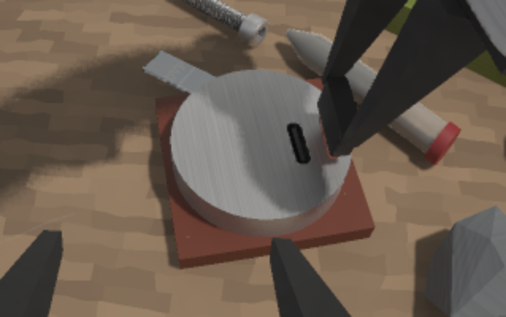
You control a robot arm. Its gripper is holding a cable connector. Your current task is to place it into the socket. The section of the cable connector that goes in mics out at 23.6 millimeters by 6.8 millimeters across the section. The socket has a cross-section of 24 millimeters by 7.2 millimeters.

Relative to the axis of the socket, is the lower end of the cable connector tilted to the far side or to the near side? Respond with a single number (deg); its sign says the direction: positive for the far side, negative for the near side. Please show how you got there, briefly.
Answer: Lower end at (329, 136)
30 mm back along its center line: (344, 104)
If it were straight, that would be at (341, 96)
The difference has a component of 7.0 px to the near side
At about 1.76 px/mm, that's 7.0 / 1.76 = 4.0 mm
Its back end leans asin(4.0 / 30) = 8° that way, so its lower end points to the far side
Answer: 8

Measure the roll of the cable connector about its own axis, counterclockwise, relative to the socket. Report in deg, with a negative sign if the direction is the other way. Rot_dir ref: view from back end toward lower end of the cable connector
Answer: -1

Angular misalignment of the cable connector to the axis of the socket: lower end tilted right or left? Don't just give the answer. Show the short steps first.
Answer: Lower end at (329, 136)
30 mm back along its center line: (344, 104)
If it were straight, that would be at (341, 96)
The difference has a component of 5.0 px right
At about 2.33 px/mm, that's 5.0 / 2.33 = 2.1 mm
Its back end leans asin(2.1 / 30) = 4° that way, so its lower end points left
Answer: left

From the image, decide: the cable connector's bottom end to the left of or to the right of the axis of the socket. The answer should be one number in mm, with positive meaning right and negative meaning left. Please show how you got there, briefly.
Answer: Lower end at (329, 136), socket at (298, 143)
Gap along the axis ≈ 3.0 mm
Pushed straight in, it lands at (328, 140)
Its miss has a component of 28.0 px right
Scale that way ≈ 2.11 px/mm
Offset = 28.0 / 2.11 = 13.3 mm
Answer: 13.3

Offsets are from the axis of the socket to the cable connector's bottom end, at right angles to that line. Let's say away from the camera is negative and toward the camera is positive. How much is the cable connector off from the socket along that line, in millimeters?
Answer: -6.4 mm

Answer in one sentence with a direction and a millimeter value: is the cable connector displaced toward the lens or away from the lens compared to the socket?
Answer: It is displaced 6.4 mm away from the lens.
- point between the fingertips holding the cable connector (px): (337, 113)
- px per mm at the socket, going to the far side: 1.7
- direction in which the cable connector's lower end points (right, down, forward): [-0.04, 0.39, 0.92]
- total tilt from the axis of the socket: 9°
